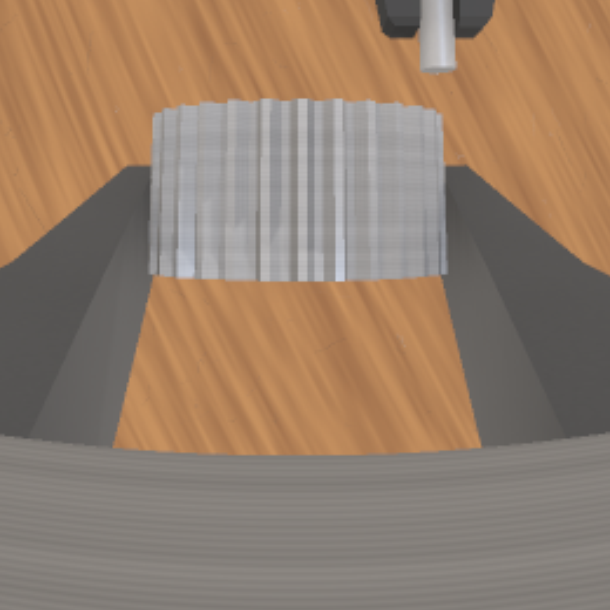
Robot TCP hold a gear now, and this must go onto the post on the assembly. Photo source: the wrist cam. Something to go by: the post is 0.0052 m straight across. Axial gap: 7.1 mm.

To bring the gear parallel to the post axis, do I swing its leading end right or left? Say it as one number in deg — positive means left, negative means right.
0

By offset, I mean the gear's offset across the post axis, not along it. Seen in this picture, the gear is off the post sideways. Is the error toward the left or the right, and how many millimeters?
Toward the left, 20.5 mm

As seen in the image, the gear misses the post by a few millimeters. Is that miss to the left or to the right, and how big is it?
To the left, 20.5 mm
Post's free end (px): x=438, y=70
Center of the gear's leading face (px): x=297, y=121
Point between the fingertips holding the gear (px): x=297, y=207
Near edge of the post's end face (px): x=439, y=66
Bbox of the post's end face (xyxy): [420, 66, 456, 73]
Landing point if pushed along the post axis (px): x=297, y=74
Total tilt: 0°
